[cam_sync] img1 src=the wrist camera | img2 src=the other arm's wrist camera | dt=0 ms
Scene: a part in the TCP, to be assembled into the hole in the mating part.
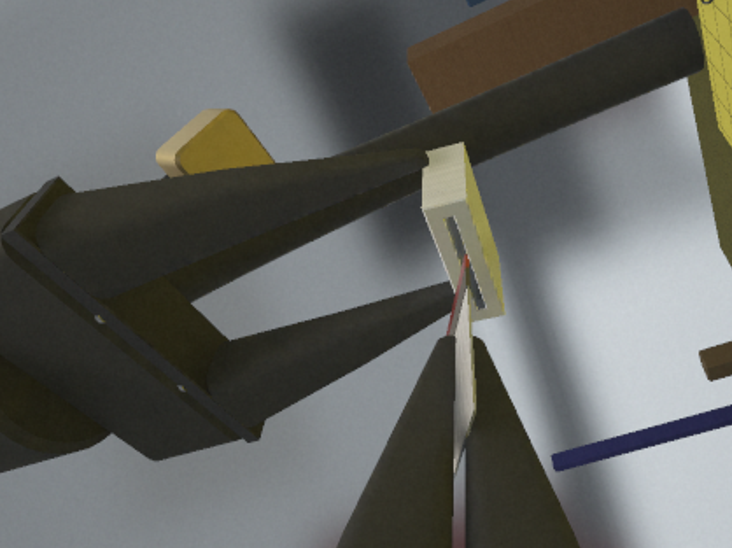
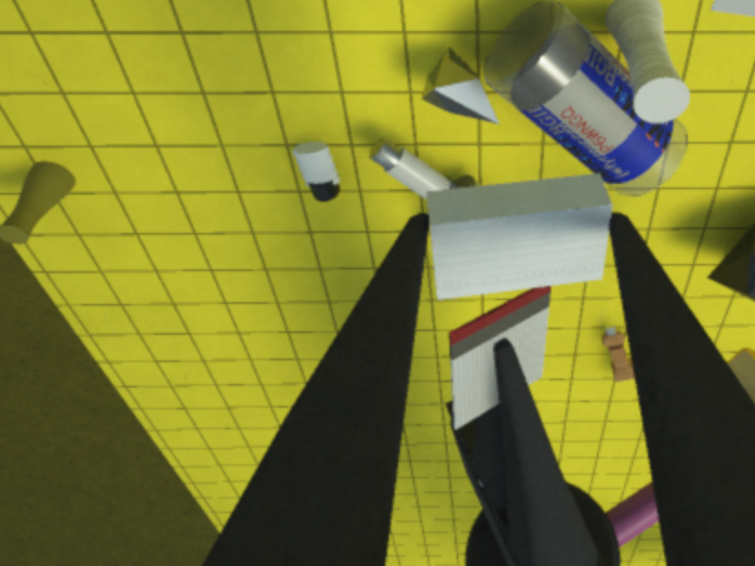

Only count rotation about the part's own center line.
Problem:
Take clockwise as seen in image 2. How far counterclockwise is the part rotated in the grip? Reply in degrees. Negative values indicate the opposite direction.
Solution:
+8
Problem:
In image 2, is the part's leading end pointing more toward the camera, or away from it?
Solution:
Toward
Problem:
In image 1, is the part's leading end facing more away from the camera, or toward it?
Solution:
Away
